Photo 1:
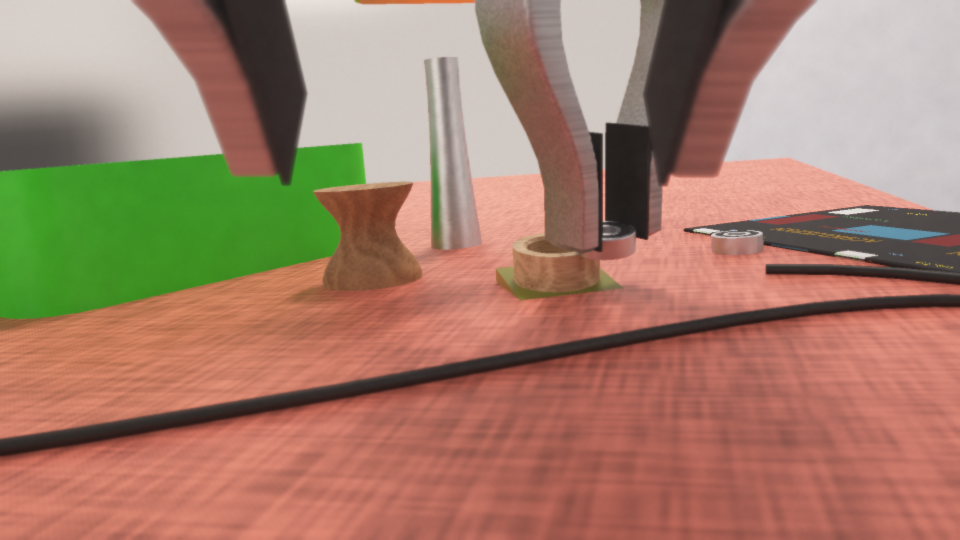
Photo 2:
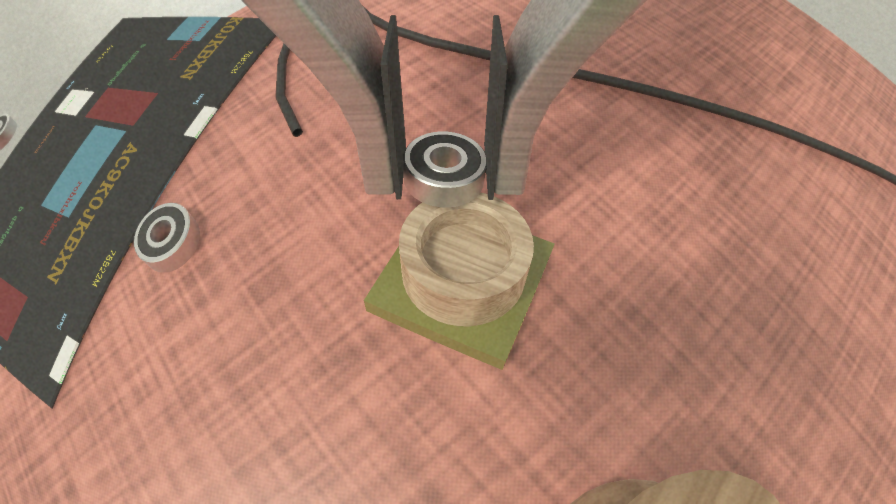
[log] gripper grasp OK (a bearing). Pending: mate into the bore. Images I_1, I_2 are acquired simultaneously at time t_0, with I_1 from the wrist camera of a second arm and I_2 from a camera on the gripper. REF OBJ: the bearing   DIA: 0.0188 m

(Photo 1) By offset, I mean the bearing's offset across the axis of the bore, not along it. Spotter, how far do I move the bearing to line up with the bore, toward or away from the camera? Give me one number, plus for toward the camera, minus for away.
-9.5 mm
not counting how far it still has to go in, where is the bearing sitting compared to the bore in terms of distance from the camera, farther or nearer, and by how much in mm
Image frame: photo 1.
nearer, 9.5 mm
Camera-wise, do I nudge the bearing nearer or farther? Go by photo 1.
farther
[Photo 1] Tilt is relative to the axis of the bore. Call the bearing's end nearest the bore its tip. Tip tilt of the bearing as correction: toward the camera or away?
As correction, the tip should be tilted 3.0° toward the camera.
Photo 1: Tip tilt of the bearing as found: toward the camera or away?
As found, the tip is tilted 3.0° away from the camera.
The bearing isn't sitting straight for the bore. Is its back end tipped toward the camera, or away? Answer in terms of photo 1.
Toward
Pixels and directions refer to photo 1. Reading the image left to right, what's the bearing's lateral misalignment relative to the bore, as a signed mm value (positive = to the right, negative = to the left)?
+15.7 mm
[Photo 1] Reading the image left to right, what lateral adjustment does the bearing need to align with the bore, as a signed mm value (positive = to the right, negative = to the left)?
-15.7 mm
